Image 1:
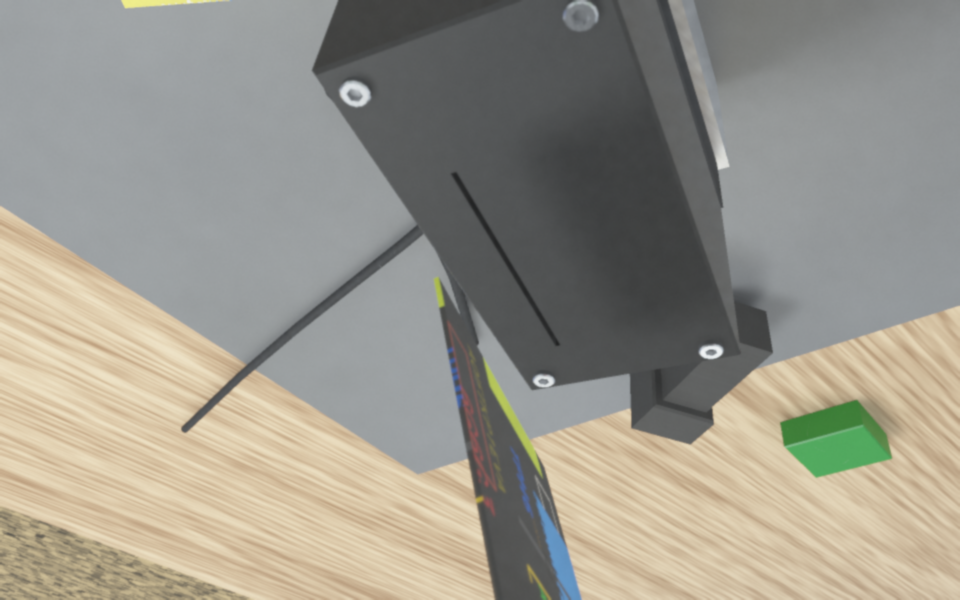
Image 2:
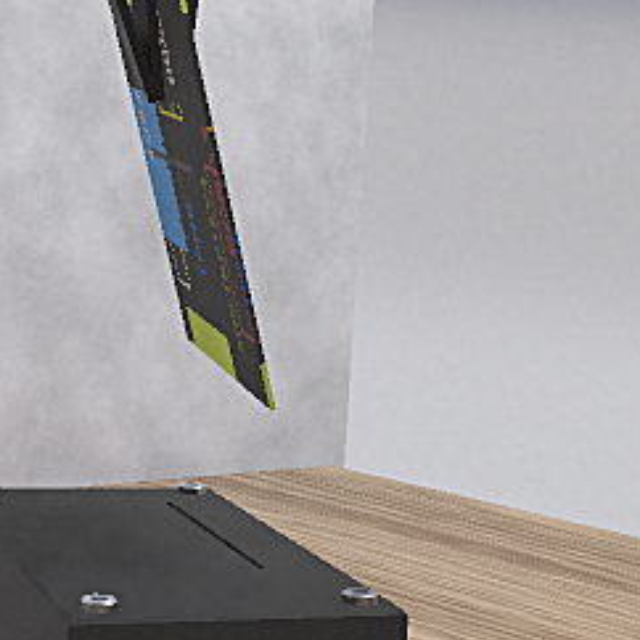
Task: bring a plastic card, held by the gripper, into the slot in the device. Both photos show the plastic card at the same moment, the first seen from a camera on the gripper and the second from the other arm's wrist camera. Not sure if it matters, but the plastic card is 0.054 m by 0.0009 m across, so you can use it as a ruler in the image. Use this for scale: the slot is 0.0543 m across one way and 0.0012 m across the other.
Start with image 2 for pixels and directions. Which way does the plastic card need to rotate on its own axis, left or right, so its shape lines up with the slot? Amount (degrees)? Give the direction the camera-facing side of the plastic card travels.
right, 3.2°
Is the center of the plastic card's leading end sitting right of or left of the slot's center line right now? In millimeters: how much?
right, 1.1 mm
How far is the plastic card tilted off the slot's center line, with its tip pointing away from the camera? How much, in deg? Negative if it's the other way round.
10.4
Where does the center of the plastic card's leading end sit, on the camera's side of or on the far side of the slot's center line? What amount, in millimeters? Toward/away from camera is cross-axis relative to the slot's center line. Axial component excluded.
far side, 0.2 mm
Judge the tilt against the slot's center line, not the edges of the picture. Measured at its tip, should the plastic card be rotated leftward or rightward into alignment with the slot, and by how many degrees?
Leftward, 15.4°
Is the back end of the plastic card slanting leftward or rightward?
It slants leftward.
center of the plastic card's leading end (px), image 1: (495, 382)
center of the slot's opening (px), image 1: (511, 268)
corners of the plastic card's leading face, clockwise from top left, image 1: (436, 283), (441, 281), (542, 462), (538, 464)
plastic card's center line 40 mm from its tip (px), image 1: (542, 574)
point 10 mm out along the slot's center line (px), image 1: (508, 306)
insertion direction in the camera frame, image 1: [0.09, -0.77, 0.64]
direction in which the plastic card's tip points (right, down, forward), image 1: [-0.16, -0.61, 0.77]
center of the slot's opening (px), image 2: (212, 533)
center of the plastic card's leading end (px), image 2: (228, 371)
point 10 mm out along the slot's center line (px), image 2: (215, 475)
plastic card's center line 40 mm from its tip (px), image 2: (175, 141)
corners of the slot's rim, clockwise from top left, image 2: (167, 503), (173, 503), (265, 567), (257, 567)
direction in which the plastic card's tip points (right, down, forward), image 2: [0.20, 0.94, 0.27]
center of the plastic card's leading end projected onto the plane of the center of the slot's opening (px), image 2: (219, 533)
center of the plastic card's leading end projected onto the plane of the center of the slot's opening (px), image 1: (506, 269)
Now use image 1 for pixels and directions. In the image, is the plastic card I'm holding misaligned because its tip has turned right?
No
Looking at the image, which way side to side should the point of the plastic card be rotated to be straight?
Right
